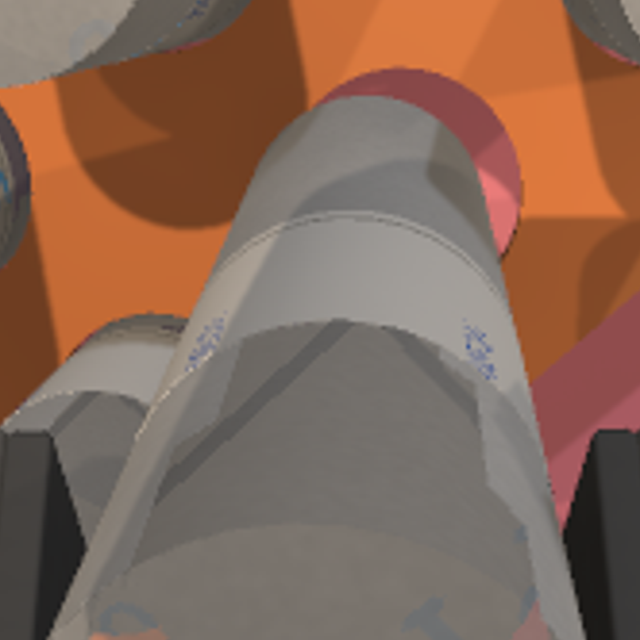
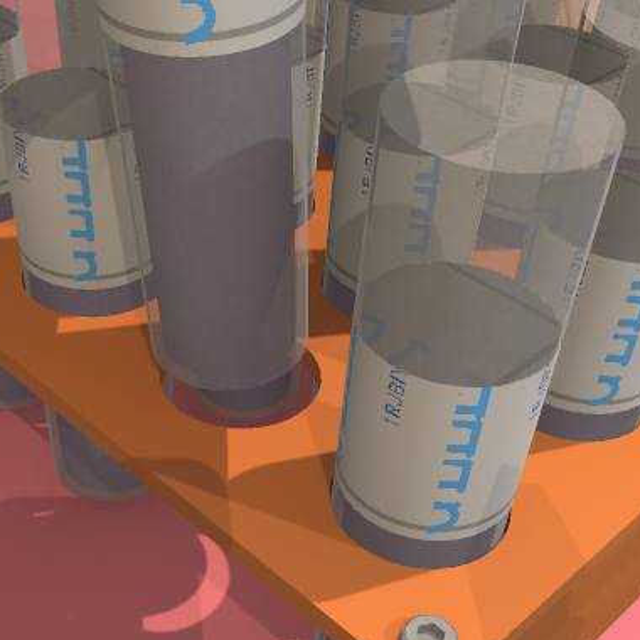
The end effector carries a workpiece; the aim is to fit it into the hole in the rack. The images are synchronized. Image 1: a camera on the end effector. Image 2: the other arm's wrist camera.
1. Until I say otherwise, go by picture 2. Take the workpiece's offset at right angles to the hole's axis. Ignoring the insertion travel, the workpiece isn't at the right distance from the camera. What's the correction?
Bring it closer to the camera.

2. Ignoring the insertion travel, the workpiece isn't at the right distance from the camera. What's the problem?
It's too far from the camera.

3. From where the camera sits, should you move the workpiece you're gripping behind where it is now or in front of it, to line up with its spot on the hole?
In front

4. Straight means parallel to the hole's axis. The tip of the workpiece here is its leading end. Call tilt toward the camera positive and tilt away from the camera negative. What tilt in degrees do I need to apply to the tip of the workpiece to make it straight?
+2°

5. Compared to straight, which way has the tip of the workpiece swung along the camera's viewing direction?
Away from the camera

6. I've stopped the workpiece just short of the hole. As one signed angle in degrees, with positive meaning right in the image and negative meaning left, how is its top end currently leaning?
-4°

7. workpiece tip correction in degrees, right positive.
-4

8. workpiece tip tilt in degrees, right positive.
4

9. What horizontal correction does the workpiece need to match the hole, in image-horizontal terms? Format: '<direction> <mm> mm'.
right 1.6 mm

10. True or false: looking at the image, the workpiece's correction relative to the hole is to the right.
True

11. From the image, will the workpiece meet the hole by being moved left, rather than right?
No
